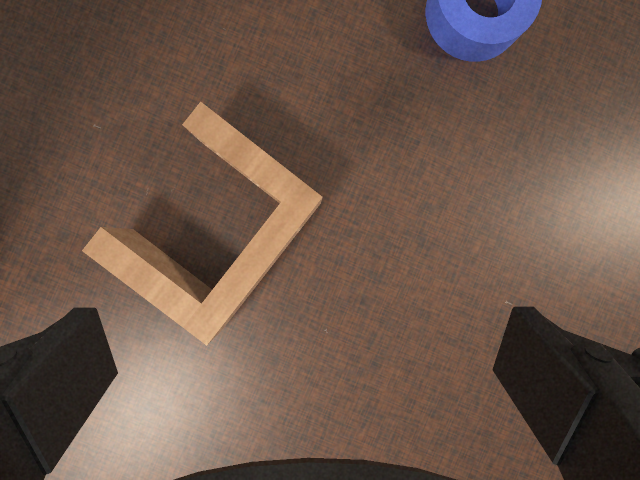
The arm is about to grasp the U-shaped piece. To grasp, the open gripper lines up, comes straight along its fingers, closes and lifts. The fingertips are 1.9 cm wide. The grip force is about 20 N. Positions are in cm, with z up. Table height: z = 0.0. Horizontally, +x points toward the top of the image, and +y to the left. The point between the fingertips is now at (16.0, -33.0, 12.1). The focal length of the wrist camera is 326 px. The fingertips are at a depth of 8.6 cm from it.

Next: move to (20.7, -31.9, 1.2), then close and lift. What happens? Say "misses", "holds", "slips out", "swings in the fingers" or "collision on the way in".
holds
